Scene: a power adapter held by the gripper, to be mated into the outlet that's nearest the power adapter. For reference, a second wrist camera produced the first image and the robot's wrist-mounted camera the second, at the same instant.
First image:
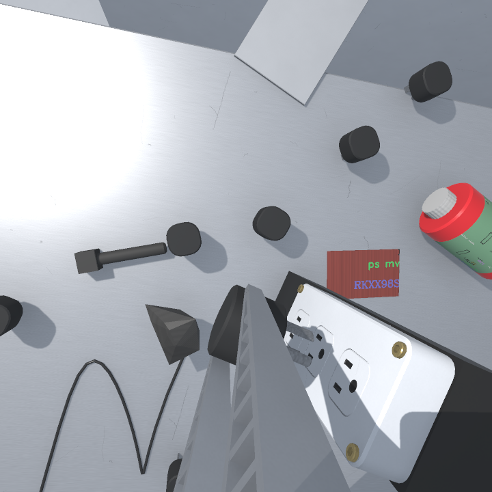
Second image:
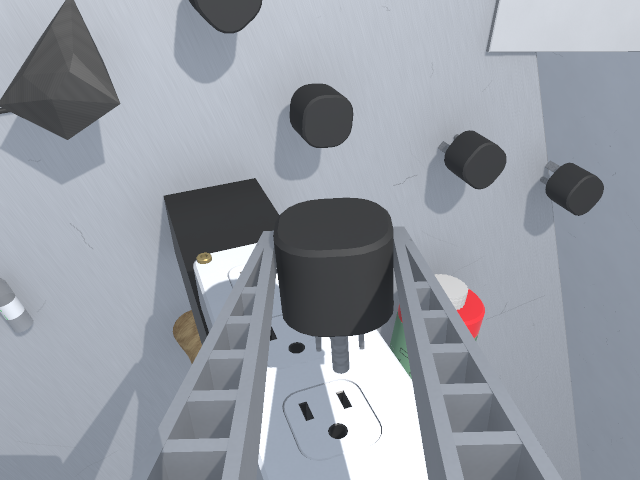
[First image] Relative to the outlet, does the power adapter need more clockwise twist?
No.

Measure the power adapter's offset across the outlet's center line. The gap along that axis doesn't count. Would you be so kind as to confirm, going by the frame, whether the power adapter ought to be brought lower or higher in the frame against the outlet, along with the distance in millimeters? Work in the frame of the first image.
Lower, 4.4 mm

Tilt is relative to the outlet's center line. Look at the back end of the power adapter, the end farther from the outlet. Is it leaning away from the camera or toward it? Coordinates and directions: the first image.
Away

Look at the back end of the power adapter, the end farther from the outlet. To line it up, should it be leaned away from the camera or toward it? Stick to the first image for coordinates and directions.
Toward it
